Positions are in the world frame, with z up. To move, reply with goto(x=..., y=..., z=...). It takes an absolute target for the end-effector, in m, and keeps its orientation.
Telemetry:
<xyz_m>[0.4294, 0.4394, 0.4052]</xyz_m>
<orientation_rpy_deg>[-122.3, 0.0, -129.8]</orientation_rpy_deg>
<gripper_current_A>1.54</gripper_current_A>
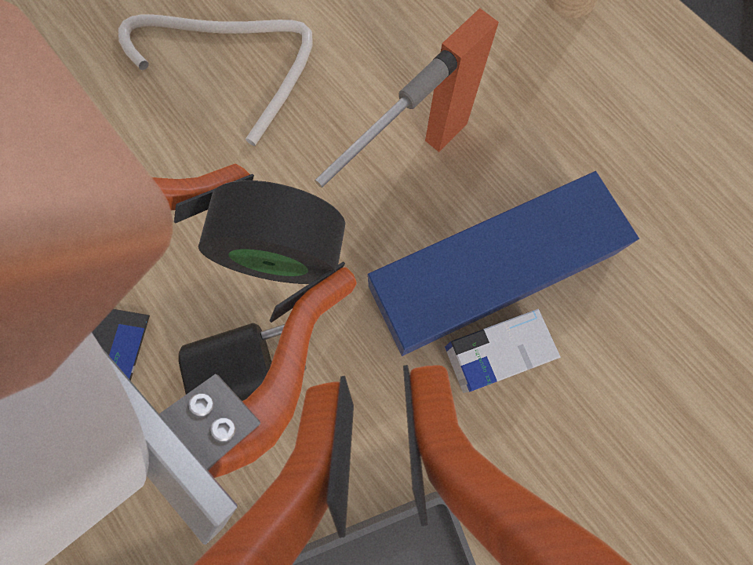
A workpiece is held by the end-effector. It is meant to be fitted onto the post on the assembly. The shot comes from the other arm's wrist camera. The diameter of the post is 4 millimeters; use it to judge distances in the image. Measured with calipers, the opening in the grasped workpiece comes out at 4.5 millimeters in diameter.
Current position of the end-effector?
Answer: [0.4294, 0.4394, 0.4052]

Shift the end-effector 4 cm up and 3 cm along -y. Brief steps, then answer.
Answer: Now at [0.4294, 0.4394, 0.4052]
Move by [0.0000, -0.0300, 0.0400]
x: 0.4294 + 0.0000 = 0.4294
y: 0.4394 - 0.0300 = 0.4094
z: 0.4052 + 0.0400 = 0.4452
So: goto(x=0.4294, y=0.4094, z=0.4452)
